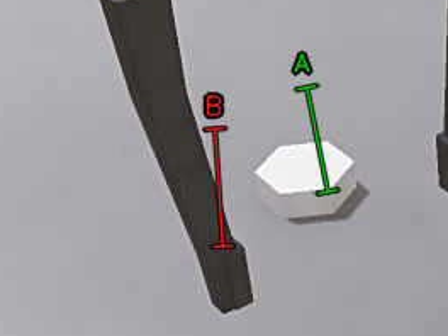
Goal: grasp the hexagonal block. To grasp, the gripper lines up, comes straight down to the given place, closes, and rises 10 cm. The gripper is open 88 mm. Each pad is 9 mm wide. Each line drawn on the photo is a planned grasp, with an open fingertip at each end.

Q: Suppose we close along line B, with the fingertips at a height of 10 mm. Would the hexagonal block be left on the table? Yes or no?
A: Yes
